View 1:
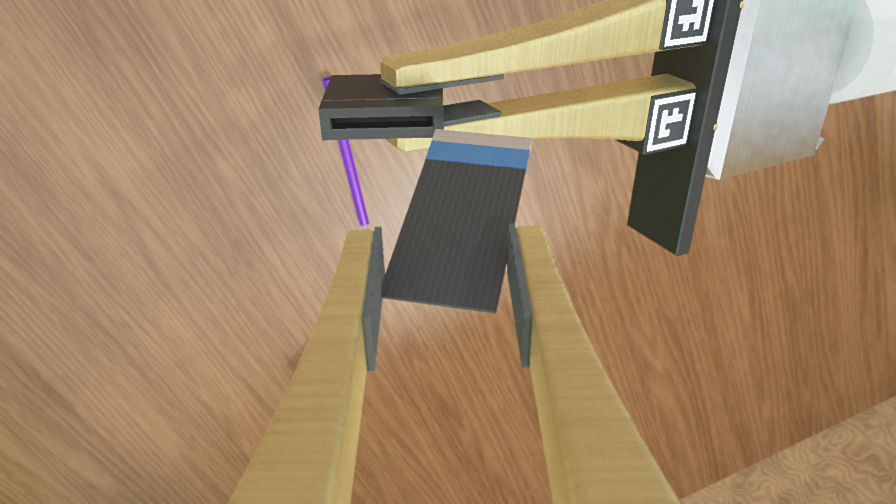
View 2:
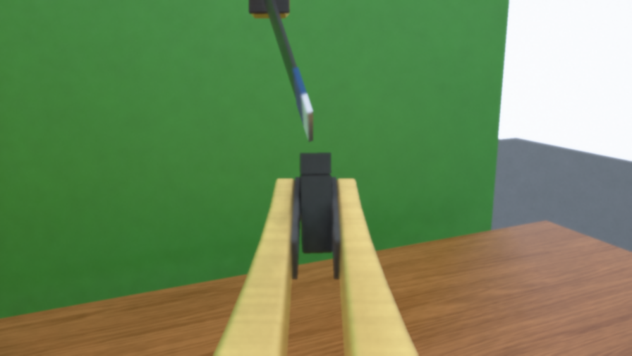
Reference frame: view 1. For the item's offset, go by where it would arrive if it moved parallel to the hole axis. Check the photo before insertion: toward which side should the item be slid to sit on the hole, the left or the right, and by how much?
The left, 22.1 mm

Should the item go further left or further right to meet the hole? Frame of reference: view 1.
left

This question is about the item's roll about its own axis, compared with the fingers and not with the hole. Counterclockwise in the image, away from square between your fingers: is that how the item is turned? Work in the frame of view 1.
Yes

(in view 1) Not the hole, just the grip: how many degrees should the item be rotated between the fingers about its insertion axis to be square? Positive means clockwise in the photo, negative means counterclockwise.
1.9°

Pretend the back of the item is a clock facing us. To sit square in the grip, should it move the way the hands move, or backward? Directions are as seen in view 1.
It should move the way the hands move, 1.9°.

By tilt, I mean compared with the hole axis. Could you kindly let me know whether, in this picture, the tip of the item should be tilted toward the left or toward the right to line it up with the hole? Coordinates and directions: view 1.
The tip should be tilted toward the left.

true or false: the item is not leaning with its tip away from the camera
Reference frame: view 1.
true

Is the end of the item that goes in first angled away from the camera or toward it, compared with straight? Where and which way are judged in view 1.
toward

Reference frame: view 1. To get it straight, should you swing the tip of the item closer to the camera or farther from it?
farther
